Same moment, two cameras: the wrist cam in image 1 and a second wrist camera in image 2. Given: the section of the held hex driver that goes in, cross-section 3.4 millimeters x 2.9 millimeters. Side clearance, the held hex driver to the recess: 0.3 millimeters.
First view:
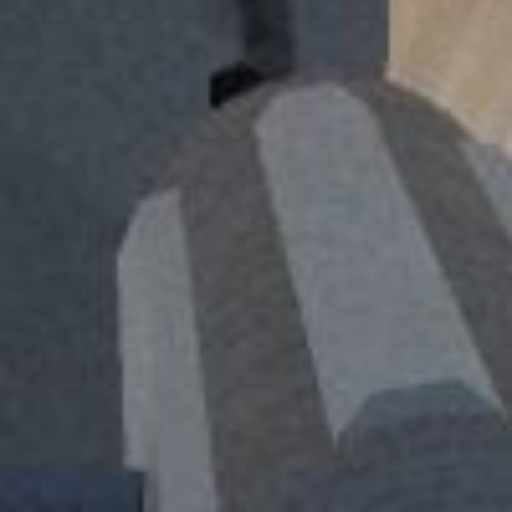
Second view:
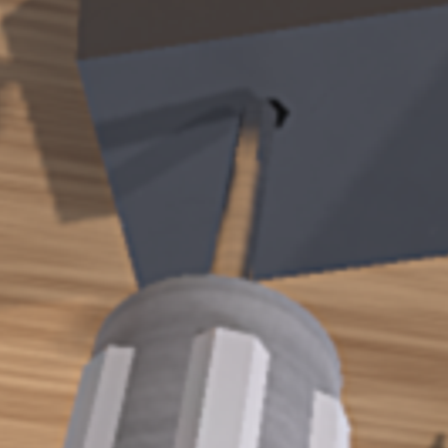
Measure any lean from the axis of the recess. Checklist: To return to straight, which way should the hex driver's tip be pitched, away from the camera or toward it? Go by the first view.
The tip should be pitched 7.5° toward the camera.
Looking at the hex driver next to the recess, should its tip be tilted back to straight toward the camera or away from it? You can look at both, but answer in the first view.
Its tip should be tilted back toward the camera.
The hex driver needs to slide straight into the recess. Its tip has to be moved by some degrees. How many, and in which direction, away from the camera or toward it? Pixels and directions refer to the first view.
7.5 degrees, toward the camera.
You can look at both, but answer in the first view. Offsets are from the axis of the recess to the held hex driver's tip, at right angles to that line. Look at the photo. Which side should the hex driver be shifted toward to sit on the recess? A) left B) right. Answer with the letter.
A
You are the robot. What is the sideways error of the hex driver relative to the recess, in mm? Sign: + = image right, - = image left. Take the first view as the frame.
+2 mm
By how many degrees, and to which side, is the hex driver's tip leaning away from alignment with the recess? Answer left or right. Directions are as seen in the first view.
5.3 degrees, left
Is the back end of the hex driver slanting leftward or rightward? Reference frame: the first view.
It slants rightward.
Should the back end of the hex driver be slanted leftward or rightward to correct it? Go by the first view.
It should be slanted leftward.
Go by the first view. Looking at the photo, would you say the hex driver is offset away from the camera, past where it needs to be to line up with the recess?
No
